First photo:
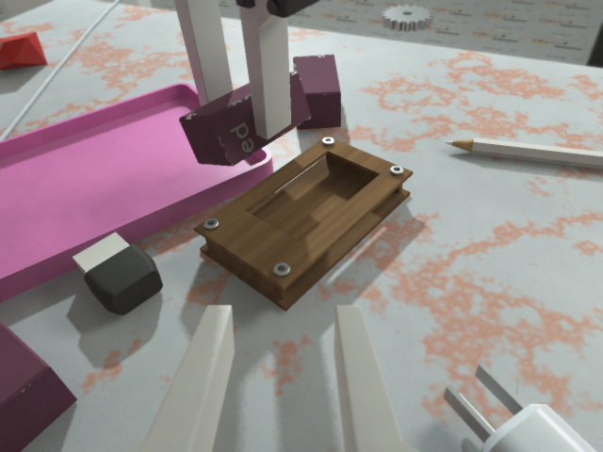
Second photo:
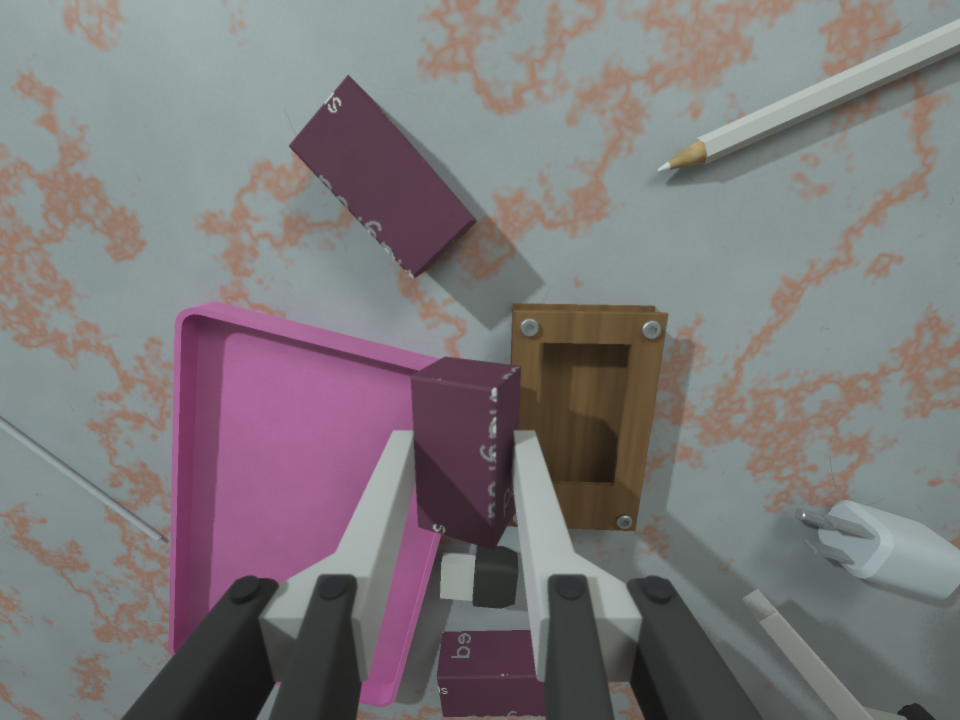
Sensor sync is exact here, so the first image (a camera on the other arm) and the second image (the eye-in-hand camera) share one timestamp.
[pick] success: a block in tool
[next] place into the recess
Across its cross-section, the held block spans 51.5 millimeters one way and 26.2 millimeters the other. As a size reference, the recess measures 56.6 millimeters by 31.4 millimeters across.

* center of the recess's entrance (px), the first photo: (314, 191)
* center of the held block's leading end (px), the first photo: (256, 140)
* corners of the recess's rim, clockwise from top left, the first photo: (245, 210), (327, 150), (380, 173), (298, 242)
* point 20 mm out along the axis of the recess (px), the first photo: (312, 154)
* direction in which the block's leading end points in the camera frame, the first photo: [0.30, 0.84, 0.45]
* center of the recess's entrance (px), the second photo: (578, 418)
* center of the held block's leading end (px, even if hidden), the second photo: (482, 433)
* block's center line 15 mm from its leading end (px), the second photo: (463, 453)
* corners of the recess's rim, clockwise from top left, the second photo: (539, 342), (631, 344), (613, 485), (532, 483)
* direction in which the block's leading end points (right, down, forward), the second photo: [0.39, -0.27, 0.88]
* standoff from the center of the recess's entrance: 13.3 mm
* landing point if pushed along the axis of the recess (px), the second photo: (483, 415)
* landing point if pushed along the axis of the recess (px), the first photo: (260, 164)
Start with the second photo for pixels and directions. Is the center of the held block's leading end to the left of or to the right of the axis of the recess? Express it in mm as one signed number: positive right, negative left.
-34.1
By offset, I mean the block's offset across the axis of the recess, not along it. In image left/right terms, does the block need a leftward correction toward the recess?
No
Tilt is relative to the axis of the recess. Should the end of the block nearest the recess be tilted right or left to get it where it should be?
left
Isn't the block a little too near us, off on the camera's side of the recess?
Yes
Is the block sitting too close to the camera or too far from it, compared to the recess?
Too close
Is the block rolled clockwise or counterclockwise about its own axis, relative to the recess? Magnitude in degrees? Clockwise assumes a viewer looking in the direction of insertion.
1 degree counterclockwise
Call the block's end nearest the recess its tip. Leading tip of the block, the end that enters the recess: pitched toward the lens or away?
Away
